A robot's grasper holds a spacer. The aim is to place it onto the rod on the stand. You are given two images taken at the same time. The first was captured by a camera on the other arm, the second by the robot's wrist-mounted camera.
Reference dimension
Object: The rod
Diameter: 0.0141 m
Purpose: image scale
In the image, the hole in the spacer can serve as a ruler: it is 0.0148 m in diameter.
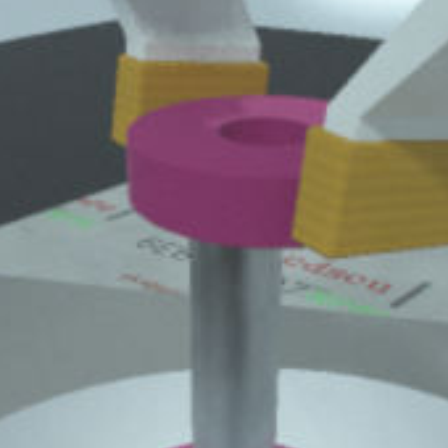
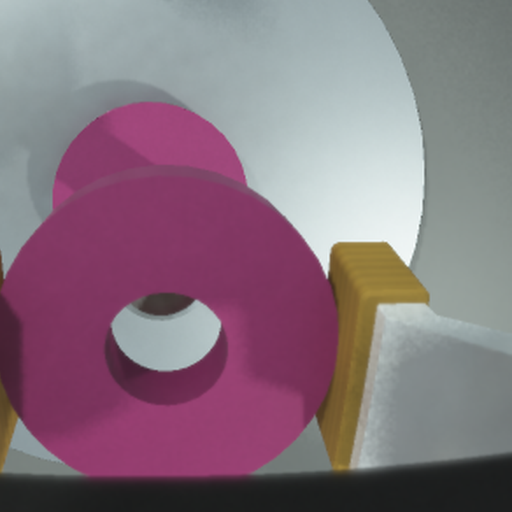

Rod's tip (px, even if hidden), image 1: [235, 215]
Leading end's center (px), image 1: [265, 194]
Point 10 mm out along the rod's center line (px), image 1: [234, 151]
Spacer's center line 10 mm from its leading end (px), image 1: [266, 131]
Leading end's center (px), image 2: [166, 321]
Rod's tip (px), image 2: [161, 274]
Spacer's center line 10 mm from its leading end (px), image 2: [166, 350]
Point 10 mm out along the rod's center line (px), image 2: [165, 298]
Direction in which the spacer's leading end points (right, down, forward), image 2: [-0.01, -0.24, 0.97]
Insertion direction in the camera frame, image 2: [-0.05, -0.24, 0.97]
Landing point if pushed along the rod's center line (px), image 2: [165, 315]
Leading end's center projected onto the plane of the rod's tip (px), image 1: [265, 207]
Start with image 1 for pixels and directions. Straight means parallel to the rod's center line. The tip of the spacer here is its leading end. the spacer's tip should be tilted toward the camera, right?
yes
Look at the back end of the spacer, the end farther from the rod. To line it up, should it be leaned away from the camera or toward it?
Away
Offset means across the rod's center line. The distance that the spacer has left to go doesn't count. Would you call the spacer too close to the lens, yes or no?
No
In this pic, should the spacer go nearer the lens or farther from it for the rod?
Nearer
